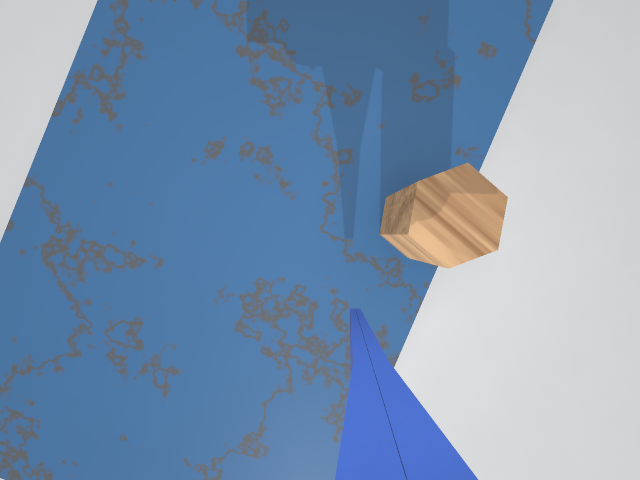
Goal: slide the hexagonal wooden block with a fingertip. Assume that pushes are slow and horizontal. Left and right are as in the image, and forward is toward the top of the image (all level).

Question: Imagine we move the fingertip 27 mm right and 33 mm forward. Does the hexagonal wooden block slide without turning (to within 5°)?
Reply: Yes

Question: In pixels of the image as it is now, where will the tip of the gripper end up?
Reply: (414, 238)

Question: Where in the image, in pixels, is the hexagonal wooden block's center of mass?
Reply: (432, 219)

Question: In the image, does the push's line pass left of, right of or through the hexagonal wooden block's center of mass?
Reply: Through it

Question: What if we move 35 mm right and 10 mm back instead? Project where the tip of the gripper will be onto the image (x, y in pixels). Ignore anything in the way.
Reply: (431, 331)

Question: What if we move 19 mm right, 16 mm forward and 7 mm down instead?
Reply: (391, 274)

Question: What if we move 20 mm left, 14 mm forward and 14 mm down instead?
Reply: (309, 275)
